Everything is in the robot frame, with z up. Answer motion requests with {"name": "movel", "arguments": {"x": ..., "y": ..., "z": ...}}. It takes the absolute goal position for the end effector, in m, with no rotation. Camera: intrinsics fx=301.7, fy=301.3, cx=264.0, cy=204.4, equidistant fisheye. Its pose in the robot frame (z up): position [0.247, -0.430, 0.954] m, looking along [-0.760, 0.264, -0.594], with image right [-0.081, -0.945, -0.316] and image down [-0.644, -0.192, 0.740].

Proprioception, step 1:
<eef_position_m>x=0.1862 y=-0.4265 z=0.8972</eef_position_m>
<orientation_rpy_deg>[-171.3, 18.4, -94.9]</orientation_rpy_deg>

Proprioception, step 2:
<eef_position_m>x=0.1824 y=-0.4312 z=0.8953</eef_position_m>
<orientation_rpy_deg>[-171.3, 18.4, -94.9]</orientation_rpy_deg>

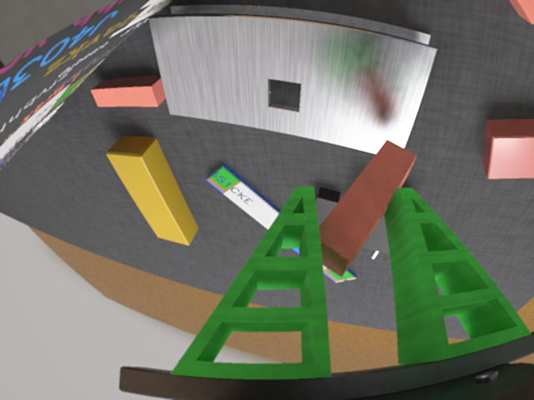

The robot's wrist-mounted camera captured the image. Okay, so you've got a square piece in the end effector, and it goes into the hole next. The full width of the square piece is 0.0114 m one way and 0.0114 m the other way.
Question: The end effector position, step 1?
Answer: x=0.1862 y=-0.4265 z=0.8972

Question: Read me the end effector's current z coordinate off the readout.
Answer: 0.8953

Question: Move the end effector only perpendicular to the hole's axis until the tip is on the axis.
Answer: {"name": "movel", "arguments": {"x": 0.1946, "y": -0.3884, "z": 0.8953}}
